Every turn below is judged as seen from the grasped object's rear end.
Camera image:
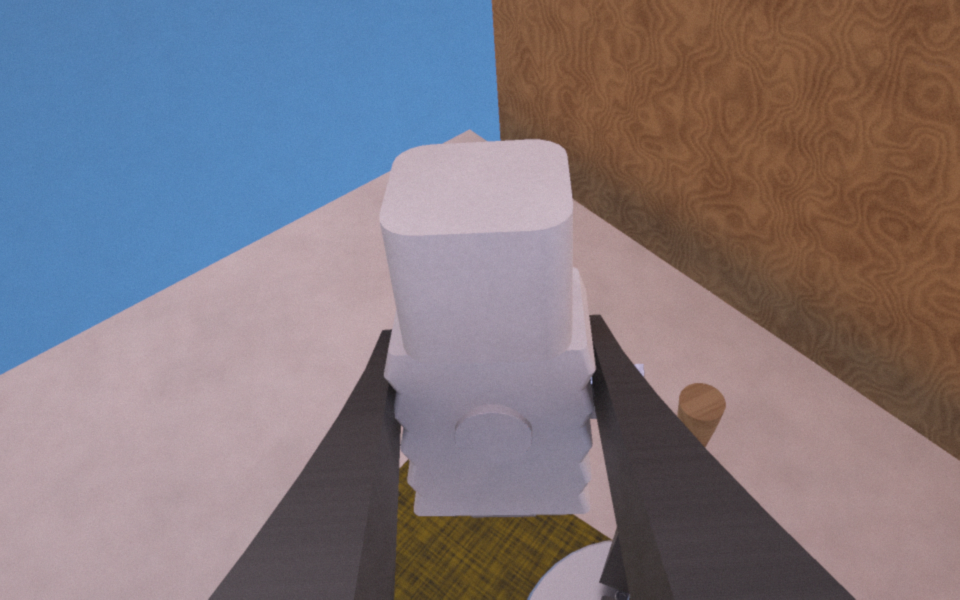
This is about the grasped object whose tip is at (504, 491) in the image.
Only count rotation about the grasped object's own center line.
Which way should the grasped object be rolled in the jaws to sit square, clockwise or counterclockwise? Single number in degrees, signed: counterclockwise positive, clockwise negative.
+4

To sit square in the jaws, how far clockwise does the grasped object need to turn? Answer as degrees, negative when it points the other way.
-4
